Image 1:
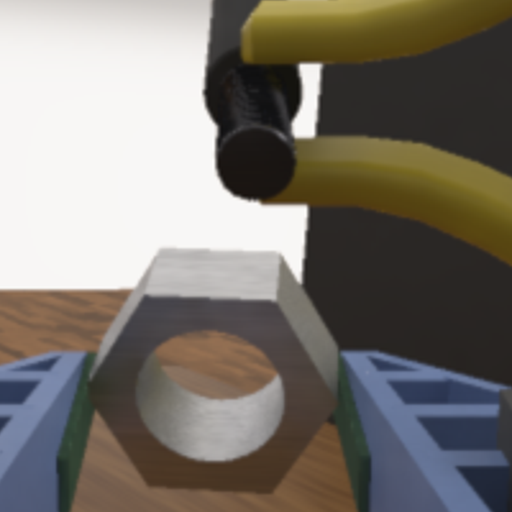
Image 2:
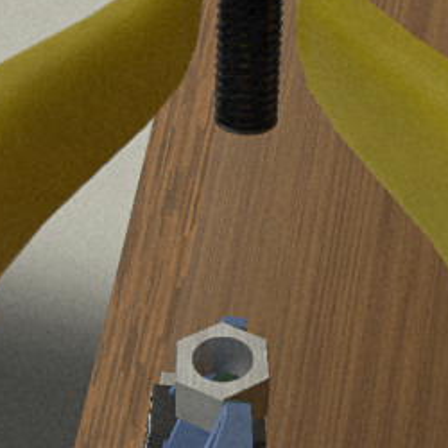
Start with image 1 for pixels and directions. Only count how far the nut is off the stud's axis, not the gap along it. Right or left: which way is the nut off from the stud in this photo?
It's off to the left.

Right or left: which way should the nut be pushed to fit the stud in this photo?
It should be pushed to the right.

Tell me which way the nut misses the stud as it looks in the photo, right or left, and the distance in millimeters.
Left, 4 millimeters

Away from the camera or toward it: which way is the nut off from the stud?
toward

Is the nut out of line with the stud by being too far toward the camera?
Yes

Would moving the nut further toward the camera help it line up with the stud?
No

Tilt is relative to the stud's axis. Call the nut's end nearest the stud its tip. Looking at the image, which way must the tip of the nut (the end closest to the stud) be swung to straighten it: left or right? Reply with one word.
left

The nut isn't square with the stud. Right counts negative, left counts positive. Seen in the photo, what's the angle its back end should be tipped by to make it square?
-4°

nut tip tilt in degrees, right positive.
4
